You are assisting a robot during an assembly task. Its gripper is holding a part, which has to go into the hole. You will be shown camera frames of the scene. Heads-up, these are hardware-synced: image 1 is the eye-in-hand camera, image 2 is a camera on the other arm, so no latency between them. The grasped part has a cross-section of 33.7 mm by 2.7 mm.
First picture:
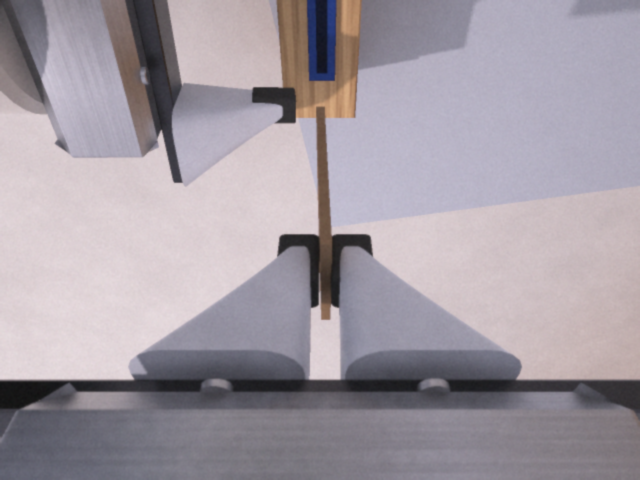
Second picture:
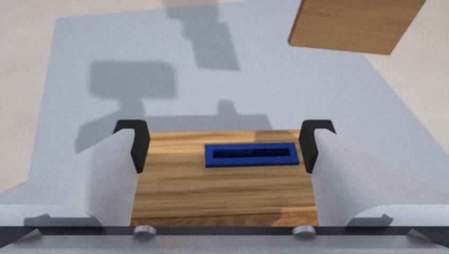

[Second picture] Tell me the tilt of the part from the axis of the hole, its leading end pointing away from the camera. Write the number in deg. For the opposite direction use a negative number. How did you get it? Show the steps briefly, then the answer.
If it were straight, the part would be seen about 57° from end-on
It's seen about 62° from end-on
Its back end leans 62 - 57 = 5° farther from the camera, so its leading end points closer to the camera
Answer: -5
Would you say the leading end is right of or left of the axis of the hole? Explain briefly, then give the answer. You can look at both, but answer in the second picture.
Leading end at (339, 48), hole at (251, 153)
Gap along the axis ≈ 57.2 mm
Pushed straight in, it lands at (297, 151)
Its miss has a component of 42.9 px right
Scale that way ≈ 2.21 px/mm
Offset = 42.9 / 2.21 = 19.4 mm
Answer: right
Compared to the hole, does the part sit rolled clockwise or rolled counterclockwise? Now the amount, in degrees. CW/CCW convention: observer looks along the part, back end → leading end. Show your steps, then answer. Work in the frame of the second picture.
Across its leading end, its midline runs from (288, 43) to (387, 53)
Matched to the hole, that would run from (288, 43) to (387, 53)
So it's rolled about 0°
Answer: 0°
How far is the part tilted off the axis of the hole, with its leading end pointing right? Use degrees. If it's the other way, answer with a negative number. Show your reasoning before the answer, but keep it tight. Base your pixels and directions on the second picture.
Leading end at (339, 48)
10 mm back along its center line: (354, 19)
If it were straight, that would be at (350, 19)
The difference has a component of 3.1 px right
At about 3.6 px/mm, that's 3.1 / 3.6 = 0.9 mm
Its back end leans asin(0.9 / 10) = 5° that way, so its leading end points left
Answer: -5
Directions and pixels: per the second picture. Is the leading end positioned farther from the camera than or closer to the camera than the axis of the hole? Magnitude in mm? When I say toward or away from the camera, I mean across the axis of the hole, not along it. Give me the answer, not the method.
farther, 8.7 mm
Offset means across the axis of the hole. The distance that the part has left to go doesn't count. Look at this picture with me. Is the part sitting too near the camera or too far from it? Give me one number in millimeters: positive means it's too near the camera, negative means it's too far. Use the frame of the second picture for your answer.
-8.7 mm
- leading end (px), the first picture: (320, 151)
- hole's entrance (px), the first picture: (321, 28)
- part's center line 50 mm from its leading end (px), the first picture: (325, 272)
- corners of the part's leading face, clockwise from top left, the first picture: (315, 106), (324, 105), (324, 188), (317, 188)
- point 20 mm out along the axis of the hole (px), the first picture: (320, 45)
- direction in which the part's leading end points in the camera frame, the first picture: [-0.03, -0.77, 0.64]
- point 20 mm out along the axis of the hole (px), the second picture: (257, 125)
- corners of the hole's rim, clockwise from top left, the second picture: (212, 149), (289, 147), (291, 156), (212, 158)
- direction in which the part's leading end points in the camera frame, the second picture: [-0.15, 0.66, 0.74]
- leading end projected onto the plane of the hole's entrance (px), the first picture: (322, 81)
